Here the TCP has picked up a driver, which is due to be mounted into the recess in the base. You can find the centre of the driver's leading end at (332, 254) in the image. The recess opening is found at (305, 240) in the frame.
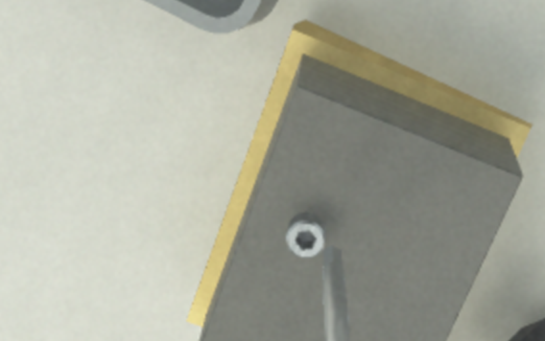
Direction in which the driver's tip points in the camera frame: [-0.04, -0.40, 0.92]

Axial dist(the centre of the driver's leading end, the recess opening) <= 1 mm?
No
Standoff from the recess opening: 10.1 mm

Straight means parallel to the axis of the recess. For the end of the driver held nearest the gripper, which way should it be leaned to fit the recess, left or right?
left

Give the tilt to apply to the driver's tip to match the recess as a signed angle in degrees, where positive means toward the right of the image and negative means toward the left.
+2°

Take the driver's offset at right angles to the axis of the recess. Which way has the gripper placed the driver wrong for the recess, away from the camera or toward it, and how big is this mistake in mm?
Toward the camera, 1.6 mm.

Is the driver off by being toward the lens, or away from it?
Toward the lens, 1.6 mm.

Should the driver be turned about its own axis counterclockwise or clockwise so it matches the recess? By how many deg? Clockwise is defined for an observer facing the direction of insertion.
Clockwise, 23 deg

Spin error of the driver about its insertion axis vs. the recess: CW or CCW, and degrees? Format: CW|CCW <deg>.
CCW 23

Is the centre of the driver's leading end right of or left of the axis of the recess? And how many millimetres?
Right, 4.2 mm

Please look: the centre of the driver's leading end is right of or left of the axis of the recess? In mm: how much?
Right, 4.2 mm

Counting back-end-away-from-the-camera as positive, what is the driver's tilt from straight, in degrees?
-5 degrees

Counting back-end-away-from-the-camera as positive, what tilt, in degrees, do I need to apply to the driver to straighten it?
5 degrees
